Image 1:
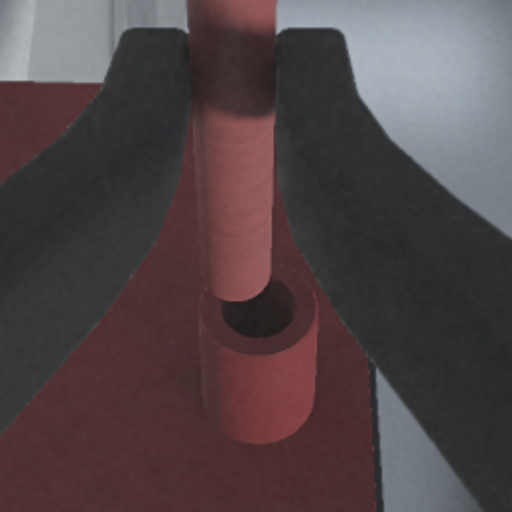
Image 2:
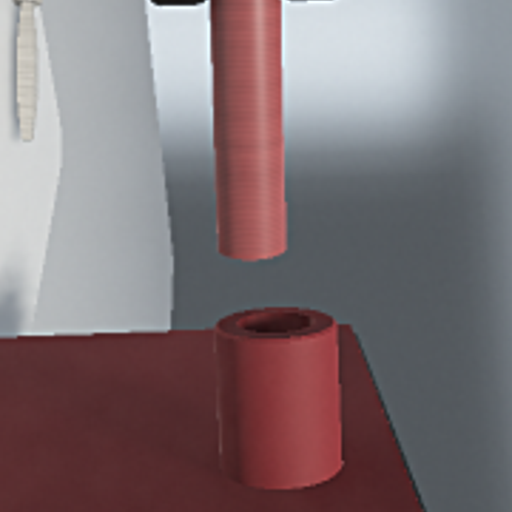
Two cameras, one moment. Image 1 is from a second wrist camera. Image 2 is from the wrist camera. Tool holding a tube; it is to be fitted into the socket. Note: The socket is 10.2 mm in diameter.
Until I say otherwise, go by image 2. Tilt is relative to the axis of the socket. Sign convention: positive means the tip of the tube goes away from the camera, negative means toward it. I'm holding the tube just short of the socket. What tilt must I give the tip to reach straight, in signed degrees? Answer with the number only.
-8
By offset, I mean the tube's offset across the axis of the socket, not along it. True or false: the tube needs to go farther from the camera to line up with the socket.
True
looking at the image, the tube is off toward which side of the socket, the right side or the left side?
the left side
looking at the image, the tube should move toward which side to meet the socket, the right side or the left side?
the right side
